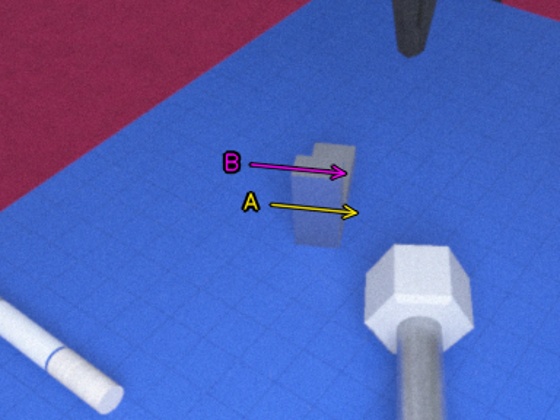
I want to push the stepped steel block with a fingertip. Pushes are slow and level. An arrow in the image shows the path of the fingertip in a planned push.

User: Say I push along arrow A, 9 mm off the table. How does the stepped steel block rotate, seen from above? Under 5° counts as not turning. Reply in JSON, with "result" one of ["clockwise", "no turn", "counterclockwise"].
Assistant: {"result": "counterclockwise"}
